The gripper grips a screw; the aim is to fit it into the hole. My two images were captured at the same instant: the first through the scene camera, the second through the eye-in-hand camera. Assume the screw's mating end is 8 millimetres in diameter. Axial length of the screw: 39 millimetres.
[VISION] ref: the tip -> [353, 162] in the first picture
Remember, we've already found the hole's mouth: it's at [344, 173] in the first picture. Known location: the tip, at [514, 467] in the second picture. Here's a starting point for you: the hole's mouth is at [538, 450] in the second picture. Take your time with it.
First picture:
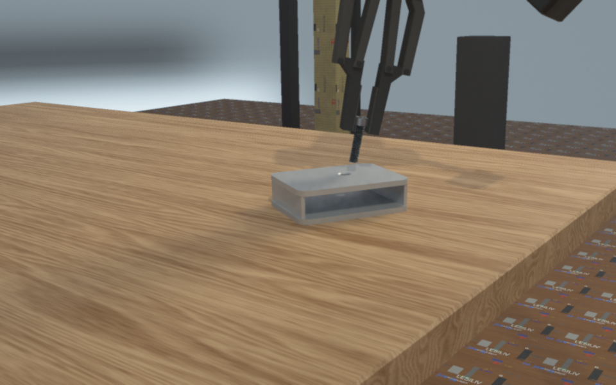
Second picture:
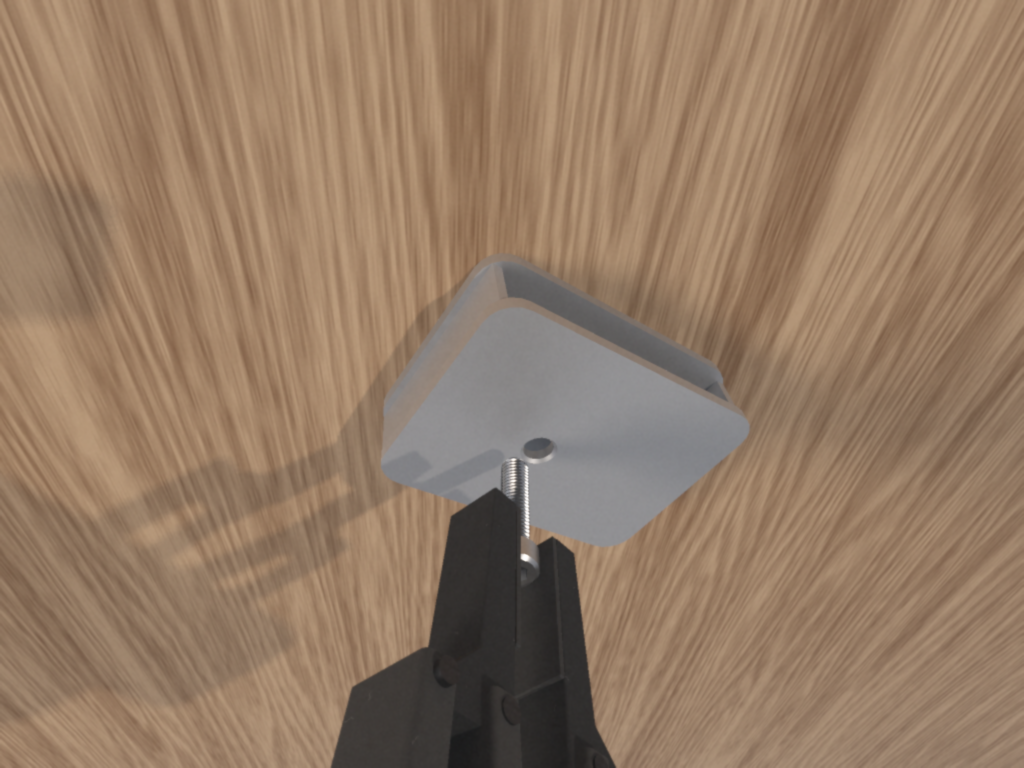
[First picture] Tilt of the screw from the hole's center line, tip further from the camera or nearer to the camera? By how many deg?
2° nearer

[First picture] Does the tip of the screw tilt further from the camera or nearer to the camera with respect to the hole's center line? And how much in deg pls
2° nearer

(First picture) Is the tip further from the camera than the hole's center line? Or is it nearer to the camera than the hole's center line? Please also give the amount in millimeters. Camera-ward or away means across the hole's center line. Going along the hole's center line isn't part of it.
5.6 mm further

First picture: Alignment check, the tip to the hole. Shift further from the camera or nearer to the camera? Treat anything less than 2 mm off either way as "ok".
Nearer

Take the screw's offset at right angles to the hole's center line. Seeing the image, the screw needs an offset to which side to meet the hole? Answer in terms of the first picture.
The left

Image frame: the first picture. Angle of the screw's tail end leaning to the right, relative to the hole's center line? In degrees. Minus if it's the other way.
+11

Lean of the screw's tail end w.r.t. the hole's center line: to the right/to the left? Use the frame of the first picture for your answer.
Right

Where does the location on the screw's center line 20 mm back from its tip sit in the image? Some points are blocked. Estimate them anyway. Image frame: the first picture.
[357, 139]

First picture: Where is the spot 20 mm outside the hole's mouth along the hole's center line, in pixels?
[344, 150]

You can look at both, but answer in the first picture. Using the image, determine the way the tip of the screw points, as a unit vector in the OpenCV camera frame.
[-0.17, 0.96, 0.21]

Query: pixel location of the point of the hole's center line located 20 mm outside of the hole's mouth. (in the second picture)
[549, 503]

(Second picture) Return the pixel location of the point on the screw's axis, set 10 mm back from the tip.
[514, 490]

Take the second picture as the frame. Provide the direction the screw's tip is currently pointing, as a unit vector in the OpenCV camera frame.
[0.01, -0.55, 0.84]

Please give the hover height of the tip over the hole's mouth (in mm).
8.6

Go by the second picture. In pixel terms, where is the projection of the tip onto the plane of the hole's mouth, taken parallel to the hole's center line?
[511, 445]

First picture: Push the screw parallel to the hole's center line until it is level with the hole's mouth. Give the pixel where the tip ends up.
[353, 172]

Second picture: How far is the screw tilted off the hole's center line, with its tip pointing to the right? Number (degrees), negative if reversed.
+6
